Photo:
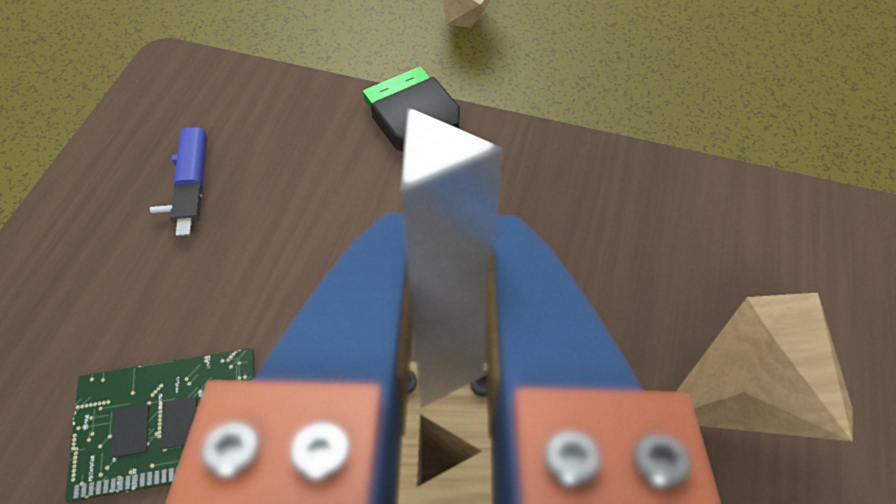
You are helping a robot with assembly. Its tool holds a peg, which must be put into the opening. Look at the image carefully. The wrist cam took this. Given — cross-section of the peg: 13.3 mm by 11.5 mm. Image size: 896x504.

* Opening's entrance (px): [439, 450]
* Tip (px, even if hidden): [442, 376]
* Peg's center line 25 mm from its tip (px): [441, 309]
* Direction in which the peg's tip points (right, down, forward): [0.00, 0.58, 0.82]
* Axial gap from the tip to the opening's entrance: 28.9 mm
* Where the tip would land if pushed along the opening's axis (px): [442, 426]
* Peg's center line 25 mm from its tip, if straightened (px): [443, 316]
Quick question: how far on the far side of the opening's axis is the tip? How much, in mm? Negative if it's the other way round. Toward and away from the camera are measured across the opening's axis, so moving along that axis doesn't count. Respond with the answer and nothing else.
5.3
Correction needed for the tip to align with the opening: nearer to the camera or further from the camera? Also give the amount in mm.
5.3 mm nearer
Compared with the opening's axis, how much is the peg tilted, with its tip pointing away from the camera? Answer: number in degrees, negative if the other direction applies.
-3
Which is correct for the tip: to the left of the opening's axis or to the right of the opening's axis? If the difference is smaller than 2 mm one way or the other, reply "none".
none
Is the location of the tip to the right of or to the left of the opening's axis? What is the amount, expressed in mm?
0.6 mm right
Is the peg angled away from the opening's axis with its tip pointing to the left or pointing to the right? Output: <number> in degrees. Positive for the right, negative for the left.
1
